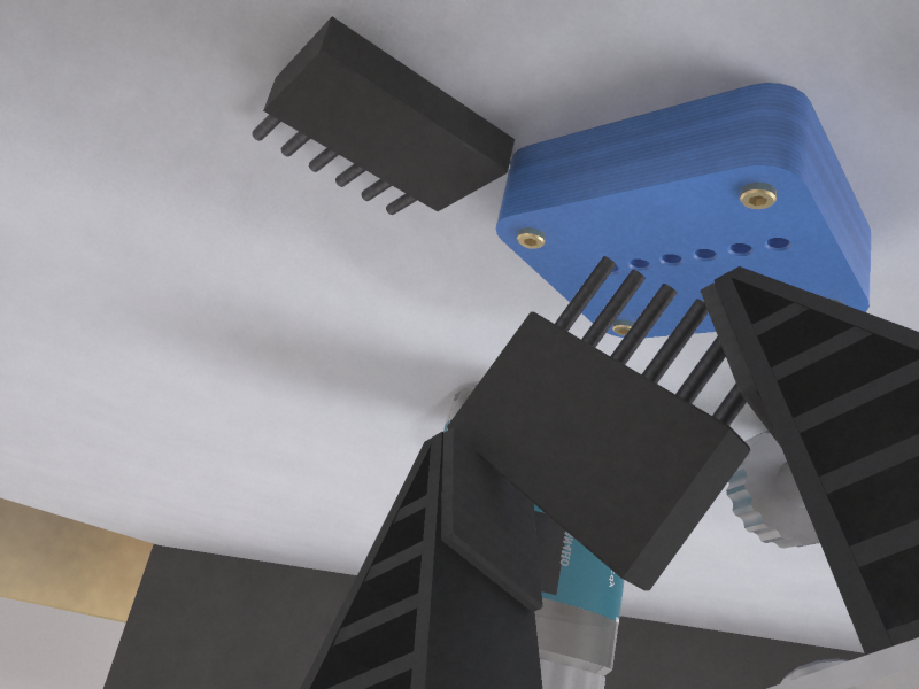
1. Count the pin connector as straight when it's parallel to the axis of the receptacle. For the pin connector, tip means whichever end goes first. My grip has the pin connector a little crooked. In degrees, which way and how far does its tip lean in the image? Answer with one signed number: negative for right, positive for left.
-28°

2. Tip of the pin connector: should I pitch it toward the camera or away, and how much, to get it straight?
Away, 13°

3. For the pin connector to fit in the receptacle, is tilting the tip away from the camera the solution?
Yes

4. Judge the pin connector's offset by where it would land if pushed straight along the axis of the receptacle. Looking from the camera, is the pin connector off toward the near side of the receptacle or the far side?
Near side
